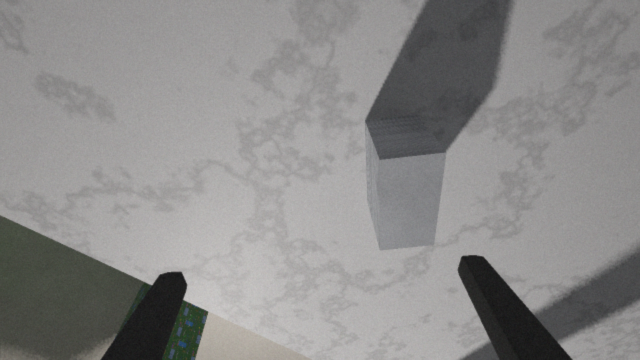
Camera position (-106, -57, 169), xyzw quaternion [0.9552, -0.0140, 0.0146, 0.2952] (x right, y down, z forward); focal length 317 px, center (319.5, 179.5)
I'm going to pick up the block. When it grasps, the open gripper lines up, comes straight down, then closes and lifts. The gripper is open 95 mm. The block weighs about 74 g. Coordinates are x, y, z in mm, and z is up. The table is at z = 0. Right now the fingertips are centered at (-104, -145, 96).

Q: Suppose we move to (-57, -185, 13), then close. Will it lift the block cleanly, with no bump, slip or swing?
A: Yes.
